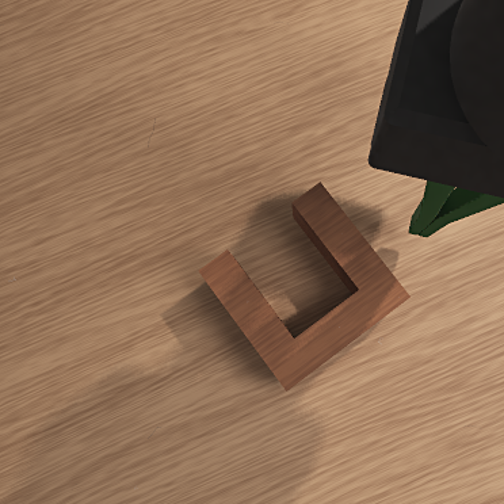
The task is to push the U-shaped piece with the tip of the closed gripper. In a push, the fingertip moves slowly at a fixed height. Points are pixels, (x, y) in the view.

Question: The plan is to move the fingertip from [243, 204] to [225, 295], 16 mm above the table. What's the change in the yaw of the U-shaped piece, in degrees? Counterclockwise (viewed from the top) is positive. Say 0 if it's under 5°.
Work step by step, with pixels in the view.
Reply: In the view, it goes mostly down.
The center of mass is at [310, 296].
The push's line passes left of the center of mass.
Pushing down, left of the center of mass, turns it counterclockwise.
Answer: 21
